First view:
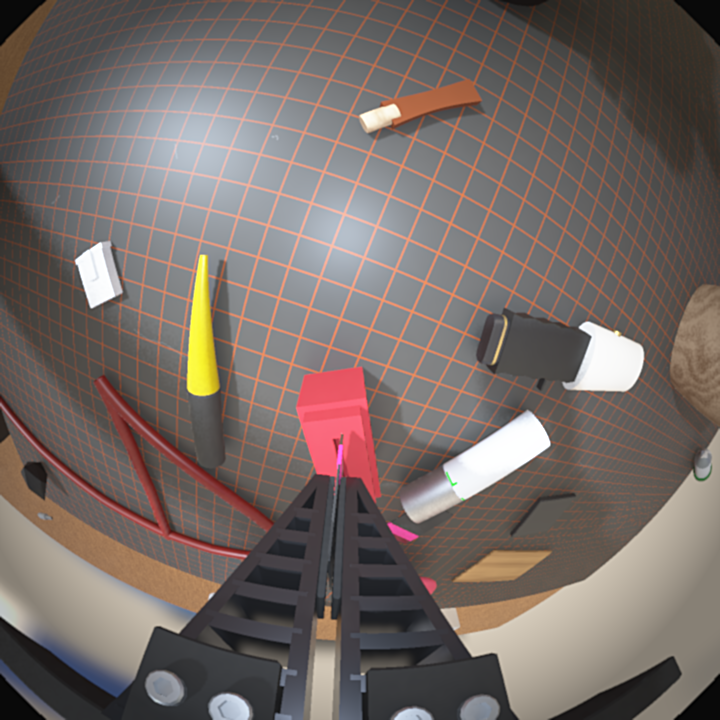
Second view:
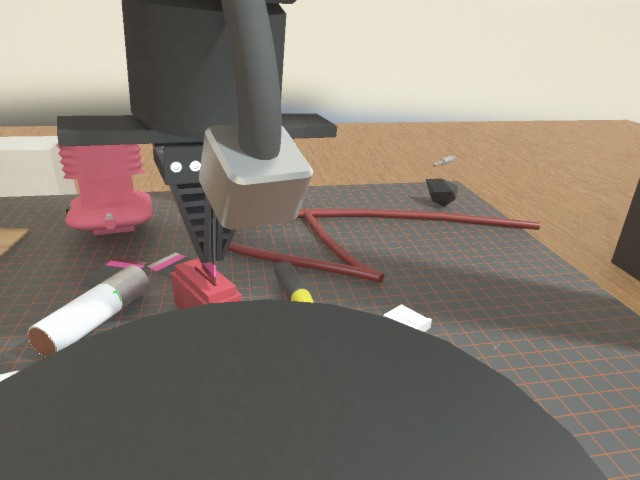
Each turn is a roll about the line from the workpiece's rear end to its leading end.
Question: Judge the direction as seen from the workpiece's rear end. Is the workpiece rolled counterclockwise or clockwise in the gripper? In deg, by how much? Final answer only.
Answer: counterclockwise, 2°
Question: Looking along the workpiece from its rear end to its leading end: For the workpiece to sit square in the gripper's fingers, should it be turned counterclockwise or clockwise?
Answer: clockwise
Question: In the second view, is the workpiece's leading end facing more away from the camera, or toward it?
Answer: away
